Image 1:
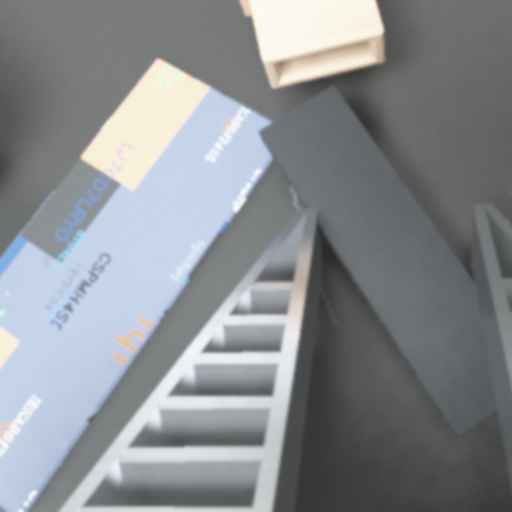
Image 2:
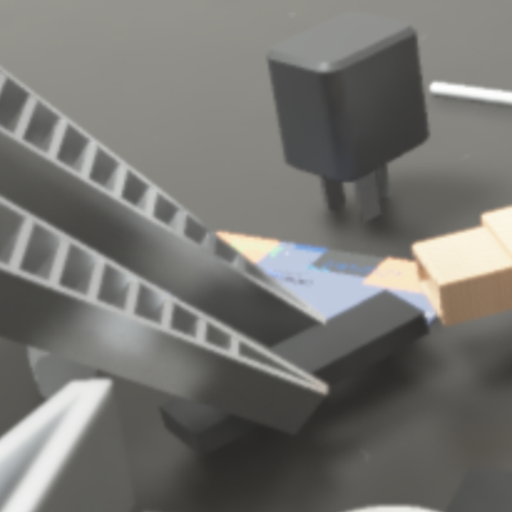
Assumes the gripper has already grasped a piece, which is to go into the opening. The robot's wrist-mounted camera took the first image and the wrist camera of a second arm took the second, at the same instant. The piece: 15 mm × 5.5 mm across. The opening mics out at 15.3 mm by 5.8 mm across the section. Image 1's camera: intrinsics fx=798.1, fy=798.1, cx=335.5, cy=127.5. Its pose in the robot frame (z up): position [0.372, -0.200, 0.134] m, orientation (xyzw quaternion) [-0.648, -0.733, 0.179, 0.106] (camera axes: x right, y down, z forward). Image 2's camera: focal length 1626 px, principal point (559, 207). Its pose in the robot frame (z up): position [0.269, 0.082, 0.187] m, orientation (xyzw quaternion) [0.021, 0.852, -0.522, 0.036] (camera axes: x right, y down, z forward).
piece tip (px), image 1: (297, 113)
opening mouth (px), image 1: (326, 61)
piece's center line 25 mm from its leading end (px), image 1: (378, 232)
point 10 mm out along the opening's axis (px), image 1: (340, 115)
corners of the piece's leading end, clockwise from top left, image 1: (257, 131), (333, 84), (335, 97), (262, 142)
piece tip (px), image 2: (407, 310)
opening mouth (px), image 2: (428, 285)
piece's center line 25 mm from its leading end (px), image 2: (312, 361)
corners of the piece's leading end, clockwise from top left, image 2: (385, 288), (425, 311), (429, 333), (389, 309)
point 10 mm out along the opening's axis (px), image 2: (383, 296)
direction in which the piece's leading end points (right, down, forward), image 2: [0.75, -0.39, 0.53]
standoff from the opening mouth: 3.8 mm
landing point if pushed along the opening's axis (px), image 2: (424, 306)
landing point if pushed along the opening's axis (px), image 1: (293, 94)

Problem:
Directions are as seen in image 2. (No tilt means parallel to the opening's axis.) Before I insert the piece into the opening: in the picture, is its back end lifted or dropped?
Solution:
Dropped

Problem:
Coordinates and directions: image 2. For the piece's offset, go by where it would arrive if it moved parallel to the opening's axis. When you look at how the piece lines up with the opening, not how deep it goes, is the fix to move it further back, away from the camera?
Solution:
No

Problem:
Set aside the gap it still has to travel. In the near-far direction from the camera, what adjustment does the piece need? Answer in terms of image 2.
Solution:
Move it nearer the camera.

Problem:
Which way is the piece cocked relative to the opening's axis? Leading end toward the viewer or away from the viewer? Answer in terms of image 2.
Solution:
away

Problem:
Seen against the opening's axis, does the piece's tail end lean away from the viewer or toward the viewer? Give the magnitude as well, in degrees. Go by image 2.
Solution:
toward, 16.0°
